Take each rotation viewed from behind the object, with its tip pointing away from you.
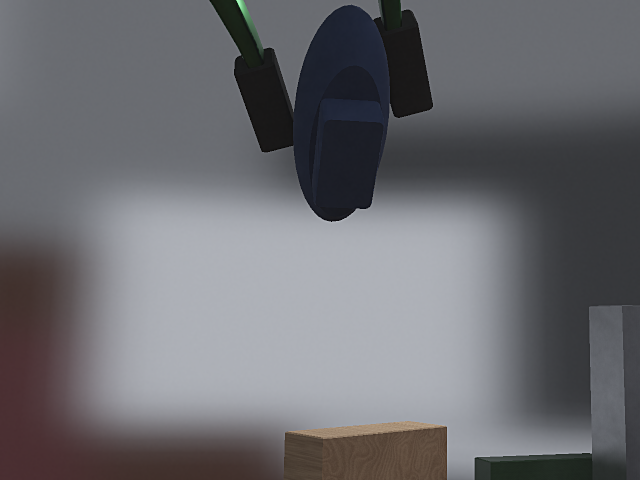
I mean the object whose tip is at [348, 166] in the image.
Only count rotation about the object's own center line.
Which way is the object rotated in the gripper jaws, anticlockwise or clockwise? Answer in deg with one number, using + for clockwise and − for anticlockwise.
-20
